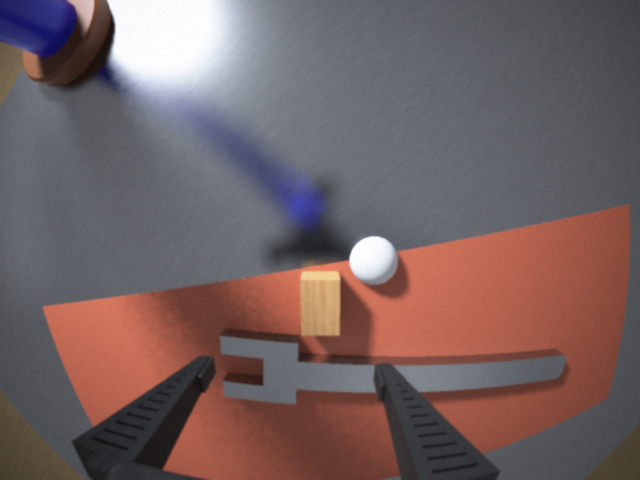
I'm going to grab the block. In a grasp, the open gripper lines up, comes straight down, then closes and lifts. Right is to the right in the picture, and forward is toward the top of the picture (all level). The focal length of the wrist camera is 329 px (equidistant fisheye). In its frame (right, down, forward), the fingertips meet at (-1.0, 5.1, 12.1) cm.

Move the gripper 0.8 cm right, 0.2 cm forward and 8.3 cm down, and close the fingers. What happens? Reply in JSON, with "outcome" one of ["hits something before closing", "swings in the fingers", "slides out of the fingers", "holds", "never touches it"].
{"outcome": "holds"}

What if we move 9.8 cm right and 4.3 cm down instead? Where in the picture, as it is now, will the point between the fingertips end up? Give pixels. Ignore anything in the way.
(481, 320)

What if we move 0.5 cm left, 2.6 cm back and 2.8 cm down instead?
(290, 386)
